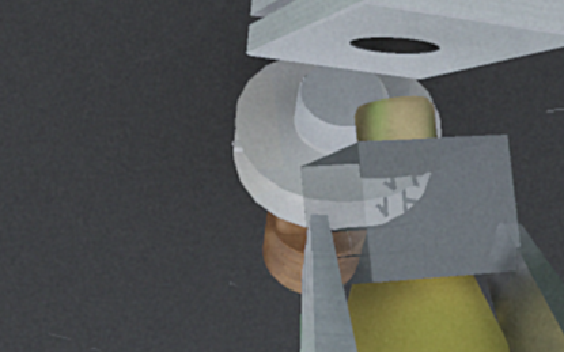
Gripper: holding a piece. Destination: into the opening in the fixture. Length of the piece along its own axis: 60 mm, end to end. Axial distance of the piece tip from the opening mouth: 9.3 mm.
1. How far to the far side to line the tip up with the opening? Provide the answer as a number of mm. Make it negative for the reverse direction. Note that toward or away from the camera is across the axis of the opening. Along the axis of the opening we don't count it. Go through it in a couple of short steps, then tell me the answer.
Tip at x=392, y=104, opening at x=394, y=45
Gap along the axis ≈ 9.3 mm
Pushed straight in, it lands at x=399, y=38
Its miss has a component of 7.9 px to the near side
Scale that way ≈ 1.35 px/mm
Offset = 7.9 / 1.35 = 5.9 mm
So: 5.9
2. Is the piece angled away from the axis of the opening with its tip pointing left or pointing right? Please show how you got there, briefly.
Tip at x=392, y=104
30 mm back along its center line: x=415, y=318
If it were straight, that would be at x=370, y=316
The difference has a component of 45.2 px right
At about 7.45 px/mm, that's 45.2 / 7.45 = 6.1 mm
Its tail end leans asin(6.1 / 30) = 12° that way, so its tip points left
So: Left
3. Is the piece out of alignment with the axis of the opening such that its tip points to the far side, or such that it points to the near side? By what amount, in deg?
Far side, 3°
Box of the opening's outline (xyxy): [351, 37, 438, 53]
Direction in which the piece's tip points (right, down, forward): [-0.08, -0.99, 0.09]
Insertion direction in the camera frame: [0.10, -0.99, -0.01]
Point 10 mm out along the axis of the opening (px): x=386, y=113
